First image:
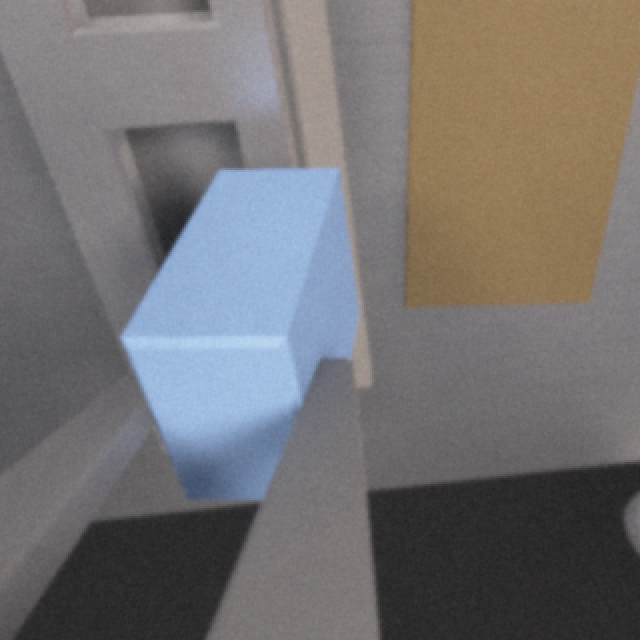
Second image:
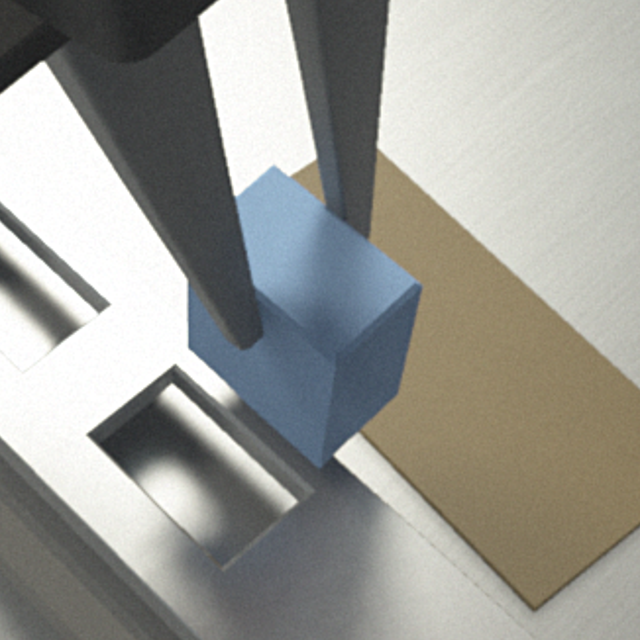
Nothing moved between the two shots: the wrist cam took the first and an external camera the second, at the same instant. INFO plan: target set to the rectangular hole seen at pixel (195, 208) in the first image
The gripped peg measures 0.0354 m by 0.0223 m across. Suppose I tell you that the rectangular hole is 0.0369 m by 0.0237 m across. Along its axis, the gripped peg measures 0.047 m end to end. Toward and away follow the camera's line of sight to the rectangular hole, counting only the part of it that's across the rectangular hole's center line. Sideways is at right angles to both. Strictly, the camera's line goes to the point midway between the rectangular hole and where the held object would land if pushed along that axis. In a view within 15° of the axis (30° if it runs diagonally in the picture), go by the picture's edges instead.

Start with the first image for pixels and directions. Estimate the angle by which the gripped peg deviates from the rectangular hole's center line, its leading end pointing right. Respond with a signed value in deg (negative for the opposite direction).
7
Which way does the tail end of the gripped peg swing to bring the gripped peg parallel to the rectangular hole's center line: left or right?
right
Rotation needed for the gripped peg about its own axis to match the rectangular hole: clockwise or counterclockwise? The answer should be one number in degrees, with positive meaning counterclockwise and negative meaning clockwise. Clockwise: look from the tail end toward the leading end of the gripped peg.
0
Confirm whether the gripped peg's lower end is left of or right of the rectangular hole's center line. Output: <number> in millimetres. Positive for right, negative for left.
21
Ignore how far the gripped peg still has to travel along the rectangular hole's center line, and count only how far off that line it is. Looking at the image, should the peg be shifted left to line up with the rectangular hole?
Yes
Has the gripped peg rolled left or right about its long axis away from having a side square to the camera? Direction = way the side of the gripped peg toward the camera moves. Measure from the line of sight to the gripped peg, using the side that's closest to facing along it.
left
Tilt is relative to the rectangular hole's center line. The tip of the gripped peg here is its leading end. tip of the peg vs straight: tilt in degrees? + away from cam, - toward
-3°
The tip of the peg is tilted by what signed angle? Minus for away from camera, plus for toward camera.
+3°
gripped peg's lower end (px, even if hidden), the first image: (295, 243)
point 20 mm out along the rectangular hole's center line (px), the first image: (174, 264)
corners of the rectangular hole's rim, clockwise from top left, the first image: (110, 132), (234, 124), (267, 272), (160, 281)
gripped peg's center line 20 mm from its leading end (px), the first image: (272, 309)
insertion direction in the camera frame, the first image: [-0.12, -0.57, 0.81]
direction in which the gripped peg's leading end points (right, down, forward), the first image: [0.01, -0.58, 0.82]
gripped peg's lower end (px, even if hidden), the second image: (290, 373)
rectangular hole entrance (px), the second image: (198, 462)
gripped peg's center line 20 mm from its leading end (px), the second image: (296, 327)
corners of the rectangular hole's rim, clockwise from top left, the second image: (90, 435), (175, 367), (308, 490), (223, 564)
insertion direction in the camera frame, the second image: [-0.01, 0.61, 0.79]
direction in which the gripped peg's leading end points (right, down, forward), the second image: [0.08, 0.54, 0.84]
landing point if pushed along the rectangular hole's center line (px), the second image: (281, 406)
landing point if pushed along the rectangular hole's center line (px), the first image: (300, 208)
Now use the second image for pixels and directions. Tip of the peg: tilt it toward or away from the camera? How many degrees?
Toward, 6°
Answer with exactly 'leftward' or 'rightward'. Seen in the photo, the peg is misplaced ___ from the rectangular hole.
rightward
